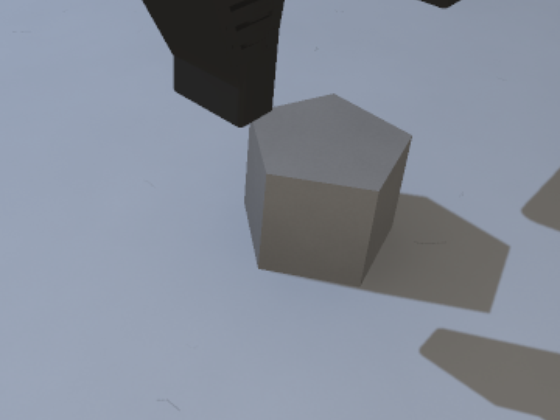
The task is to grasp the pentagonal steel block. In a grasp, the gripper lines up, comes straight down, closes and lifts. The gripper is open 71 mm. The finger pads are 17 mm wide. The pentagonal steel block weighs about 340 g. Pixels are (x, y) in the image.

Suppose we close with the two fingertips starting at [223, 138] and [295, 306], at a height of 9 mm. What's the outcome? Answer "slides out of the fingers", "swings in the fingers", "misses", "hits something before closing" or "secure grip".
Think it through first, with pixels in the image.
Way in: clear.
The fingers overlap it by 24 mm from their tips.
Width at the pads: 33 mm
Once gripped, the pads press on it about 20° from head-on.
Weight: about 340 g
Center of mass: [320, 186], 16 mm horizontally from the middle of where it's gripped
The pads can hold that.
Answer: secure grip
